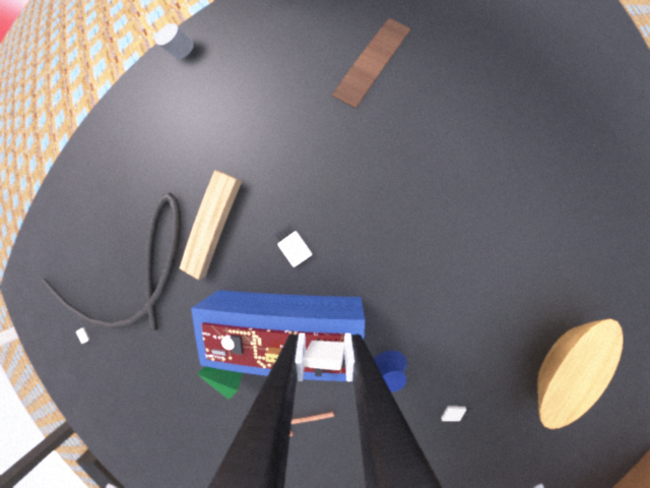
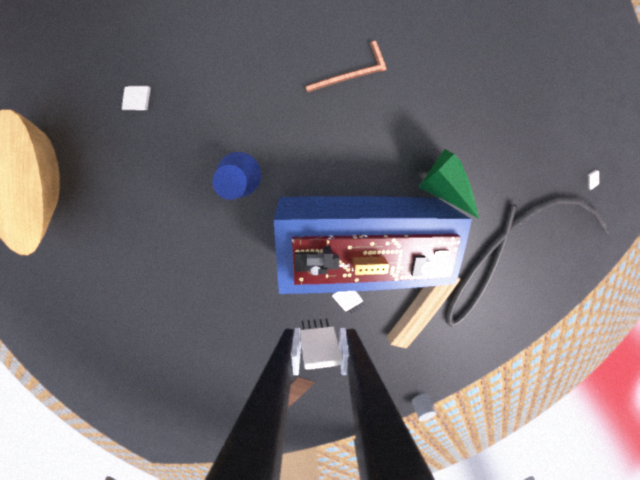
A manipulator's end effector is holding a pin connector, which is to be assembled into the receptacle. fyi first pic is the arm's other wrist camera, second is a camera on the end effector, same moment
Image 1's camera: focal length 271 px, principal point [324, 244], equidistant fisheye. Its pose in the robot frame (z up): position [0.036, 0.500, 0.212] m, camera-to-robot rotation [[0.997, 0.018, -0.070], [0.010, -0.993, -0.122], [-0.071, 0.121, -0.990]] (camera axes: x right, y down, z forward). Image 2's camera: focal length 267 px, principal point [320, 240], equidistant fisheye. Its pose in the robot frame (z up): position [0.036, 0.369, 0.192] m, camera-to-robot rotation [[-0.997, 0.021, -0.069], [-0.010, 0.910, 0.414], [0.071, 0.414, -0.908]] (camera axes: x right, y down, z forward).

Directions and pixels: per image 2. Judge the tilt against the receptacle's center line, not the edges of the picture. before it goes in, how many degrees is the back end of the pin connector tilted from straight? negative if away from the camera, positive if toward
-5.5°
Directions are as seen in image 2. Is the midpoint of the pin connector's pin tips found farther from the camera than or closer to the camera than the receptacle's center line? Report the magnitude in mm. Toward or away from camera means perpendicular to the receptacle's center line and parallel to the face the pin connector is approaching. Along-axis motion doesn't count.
Farther, 11.2 mm
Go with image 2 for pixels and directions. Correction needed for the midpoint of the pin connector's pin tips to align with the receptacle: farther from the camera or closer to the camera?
Closer
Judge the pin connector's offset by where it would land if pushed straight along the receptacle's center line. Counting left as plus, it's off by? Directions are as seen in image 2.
29.2 mm
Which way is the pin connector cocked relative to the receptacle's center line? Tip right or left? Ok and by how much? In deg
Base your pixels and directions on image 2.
Left, 3.8°
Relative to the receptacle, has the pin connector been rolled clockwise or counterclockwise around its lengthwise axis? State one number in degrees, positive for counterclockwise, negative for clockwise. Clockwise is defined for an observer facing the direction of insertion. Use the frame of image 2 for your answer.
+0.4
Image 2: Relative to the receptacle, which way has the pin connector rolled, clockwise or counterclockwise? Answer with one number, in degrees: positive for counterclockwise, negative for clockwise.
+0.4
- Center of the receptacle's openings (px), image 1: [279, 359]
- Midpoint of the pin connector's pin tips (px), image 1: [330, 339]
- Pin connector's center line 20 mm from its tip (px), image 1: [322, 360]
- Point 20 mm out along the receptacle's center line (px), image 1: [269, 381]
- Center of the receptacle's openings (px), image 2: [372, 269]
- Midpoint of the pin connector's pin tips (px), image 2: [314, 320]
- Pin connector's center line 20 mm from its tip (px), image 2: [322, 357]
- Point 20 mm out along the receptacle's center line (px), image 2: [385, 297]
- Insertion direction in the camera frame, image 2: [-0.07, -0.41, 0.91]
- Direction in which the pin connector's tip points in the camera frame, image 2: [-0.16, -0.48, 0.86]
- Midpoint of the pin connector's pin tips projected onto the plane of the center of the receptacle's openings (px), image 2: [313, 305]
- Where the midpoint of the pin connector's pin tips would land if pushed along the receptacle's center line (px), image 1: [331, 330]
